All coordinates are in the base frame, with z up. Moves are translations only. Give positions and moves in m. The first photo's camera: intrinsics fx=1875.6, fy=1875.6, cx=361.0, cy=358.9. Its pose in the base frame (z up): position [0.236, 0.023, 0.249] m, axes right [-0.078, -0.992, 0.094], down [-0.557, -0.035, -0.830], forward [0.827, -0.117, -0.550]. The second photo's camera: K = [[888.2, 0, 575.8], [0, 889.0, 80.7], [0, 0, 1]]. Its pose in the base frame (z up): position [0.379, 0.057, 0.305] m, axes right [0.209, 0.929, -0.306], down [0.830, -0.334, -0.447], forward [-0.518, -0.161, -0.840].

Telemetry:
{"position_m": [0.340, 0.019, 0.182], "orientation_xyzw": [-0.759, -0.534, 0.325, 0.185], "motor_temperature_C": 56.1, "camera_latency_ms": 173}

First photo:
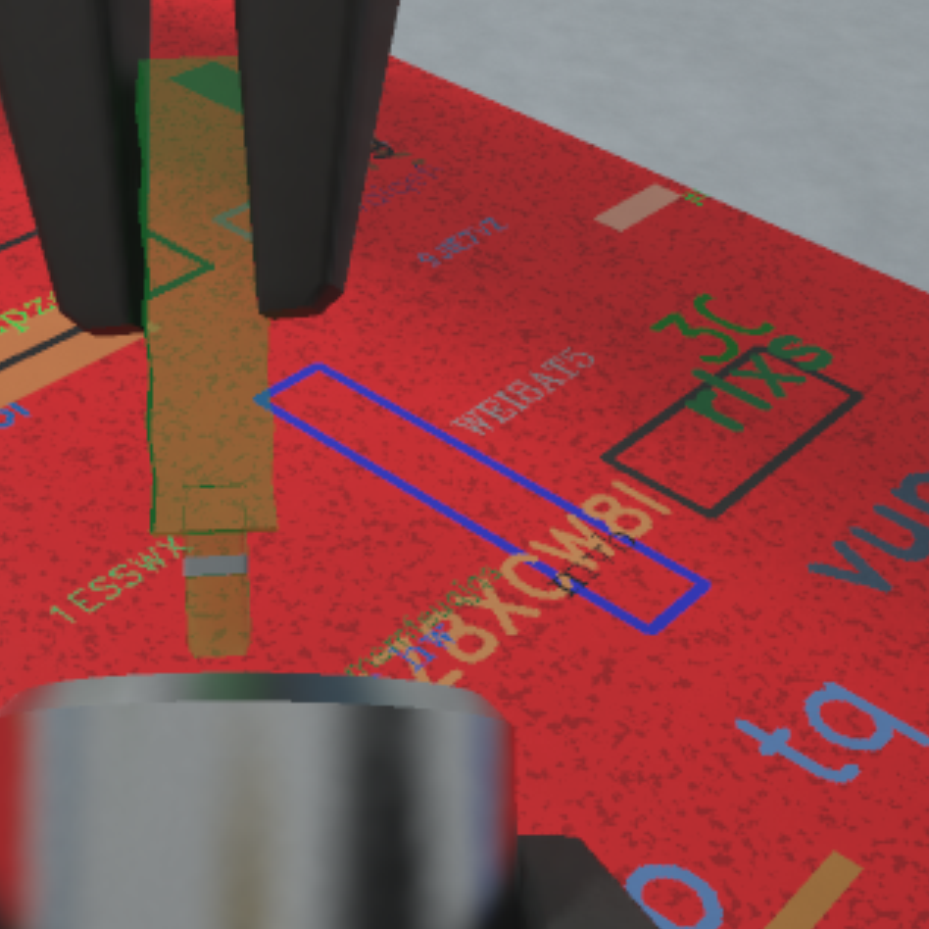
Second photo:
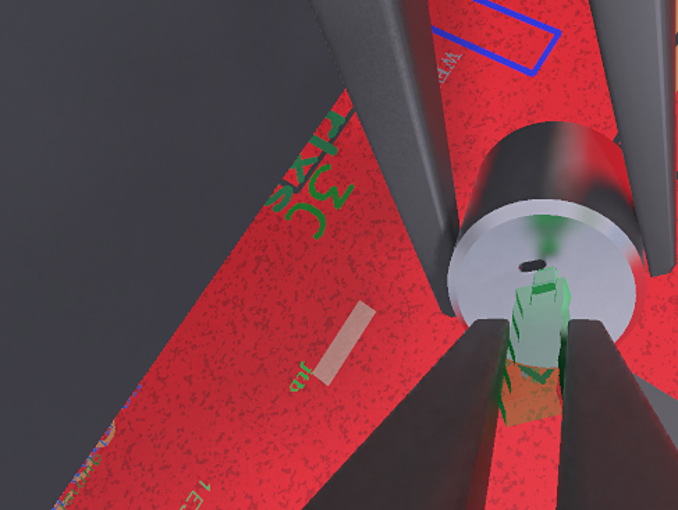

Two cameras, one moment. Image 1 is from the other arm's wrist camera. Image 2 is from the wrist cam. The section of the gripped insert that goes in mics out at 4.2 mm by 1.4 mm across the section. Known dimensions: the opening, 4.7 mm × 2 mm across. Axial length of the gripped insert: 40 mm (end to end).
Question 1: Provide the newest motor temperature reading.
56.1 C
